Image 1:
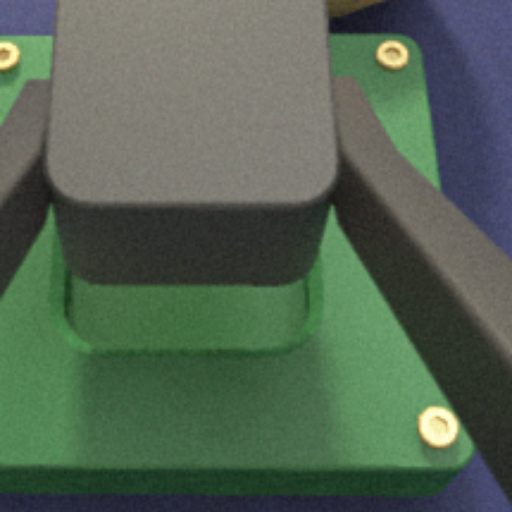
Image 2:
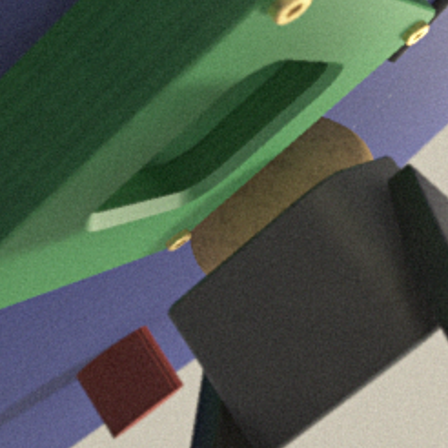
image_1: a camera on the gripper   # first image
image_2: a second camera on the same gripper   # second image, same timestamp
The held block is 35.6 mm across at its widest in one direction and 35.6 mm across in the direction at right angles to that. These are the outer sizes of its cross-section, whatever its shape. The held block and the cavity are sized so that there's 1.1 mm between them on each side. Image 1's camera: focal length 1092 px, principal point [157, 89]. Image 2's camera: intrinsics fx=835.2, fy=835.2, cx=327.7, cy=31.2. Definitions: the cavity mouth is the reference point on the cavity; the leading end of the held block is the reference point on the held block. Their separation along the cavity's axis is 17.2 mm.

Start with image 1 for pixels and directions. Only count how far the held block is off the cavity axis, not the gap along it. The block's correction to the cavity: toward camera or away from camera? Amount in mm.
Toward camera, 0.8 mm.
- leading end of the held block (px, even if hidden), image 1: [189, 171]
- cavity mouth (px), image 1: [186, 226]
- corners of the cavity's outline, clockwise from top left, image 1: [72, 122], [299, 122], [314, 344], [59, 343]
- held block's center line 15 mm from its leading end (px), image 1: [190, 118]
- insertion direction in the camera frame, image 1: [0.02, 0.53, 0.85]
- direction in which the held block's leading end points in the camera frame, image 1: [0.02, 0.53, 0.85]
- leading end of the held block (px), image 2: [285, 228]
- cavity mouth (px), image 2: [224, 142]
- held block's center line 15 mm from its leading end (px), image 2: [341, 306]
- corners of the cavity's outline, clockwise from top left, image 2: [79, 230], [257, 67], [344, 70], [201, 197]
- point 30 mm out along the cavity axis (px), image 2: [334, 294]
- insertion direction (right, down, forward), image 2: [-0.60, -0.75, 0.26]
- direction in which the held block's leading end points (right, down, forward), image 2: [-0.60, -0.76, 0.26]
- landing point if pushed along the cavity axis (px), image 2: [225, 143]
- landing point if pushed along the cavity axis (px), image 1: [189, 221]

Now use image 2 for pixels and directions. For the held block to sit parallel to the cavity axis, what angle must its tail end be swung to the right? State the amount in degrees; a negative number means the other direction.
0
